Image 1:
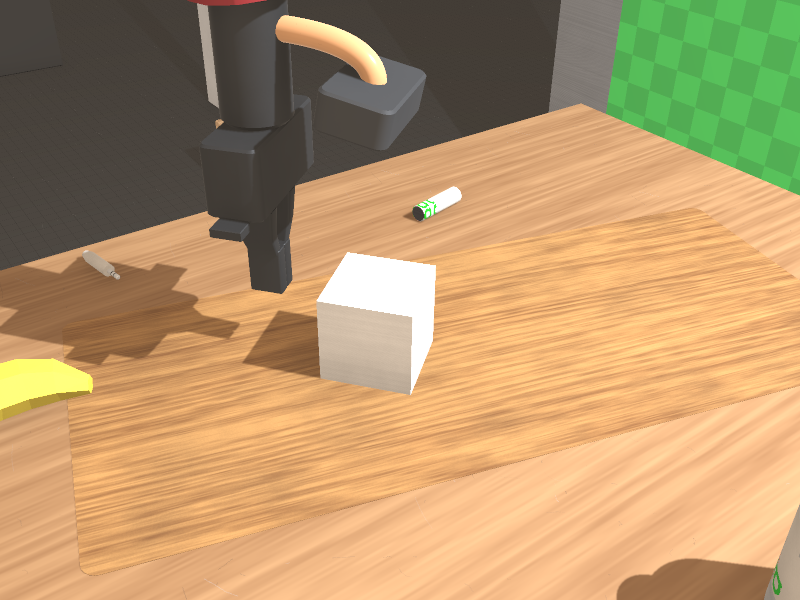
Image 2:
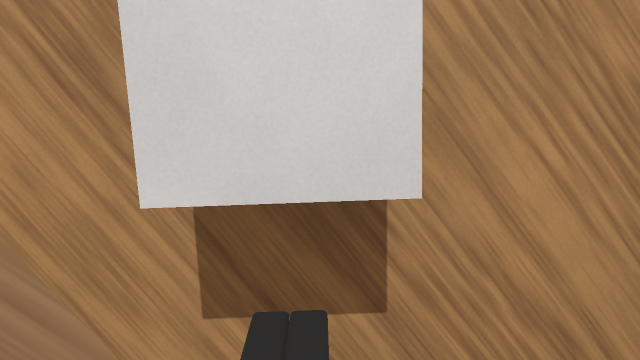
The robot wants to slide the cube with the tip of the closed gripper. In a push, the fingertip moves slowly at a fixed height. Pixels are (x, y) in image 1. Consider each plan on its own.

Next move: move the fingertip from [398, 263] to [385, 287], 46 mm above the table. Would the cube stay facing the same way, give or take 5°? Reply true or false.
true

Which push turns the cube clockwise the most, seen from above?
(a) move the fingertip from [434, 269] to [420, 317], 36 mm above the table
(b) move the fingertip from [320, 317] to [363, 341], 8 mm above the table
(a)

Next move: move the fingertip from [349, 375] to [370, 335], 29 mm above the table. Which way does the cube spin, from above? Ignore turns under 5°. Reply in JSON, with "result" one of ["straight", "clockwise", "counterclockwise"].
{"result": "straight"}

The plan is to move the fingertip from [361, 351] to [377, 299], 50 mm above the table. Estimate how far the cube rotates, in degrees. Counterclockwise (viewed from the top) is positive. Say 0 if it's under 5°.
0

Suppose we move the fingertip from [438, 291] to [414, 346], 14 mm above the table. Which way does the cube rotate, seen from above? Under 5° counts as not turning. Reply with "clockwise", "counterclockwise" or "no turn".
clockwise

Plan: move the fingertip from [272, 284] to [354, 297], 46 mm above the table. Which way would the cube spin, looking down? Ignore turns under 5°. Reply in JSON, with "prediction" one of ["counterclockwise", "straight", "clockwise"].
{"prediction": "straight"}

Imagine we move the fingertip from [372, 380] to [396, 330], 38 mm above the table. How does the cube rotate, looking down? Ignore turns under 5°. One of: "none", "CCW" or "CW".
CCW

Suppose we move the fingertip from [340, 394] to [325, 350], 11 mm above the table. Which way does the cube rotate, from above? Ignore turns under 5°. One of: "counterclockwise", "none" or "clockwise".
clockwise
